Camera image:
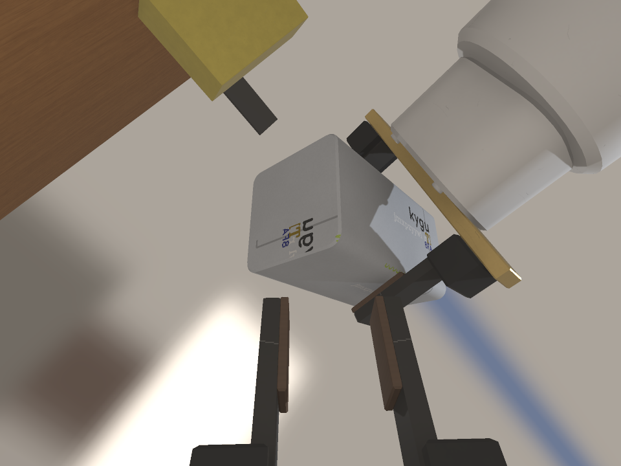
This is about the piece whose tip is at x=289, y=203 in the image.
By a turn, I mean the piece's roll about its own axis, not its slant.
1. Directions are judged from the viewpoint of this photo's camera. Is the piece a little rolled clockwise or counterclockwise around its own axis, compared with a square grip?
Clockwise
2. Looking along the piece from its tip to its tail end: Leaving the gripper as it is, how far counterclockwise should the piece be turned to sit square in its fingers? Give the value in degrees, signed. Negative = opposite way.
24
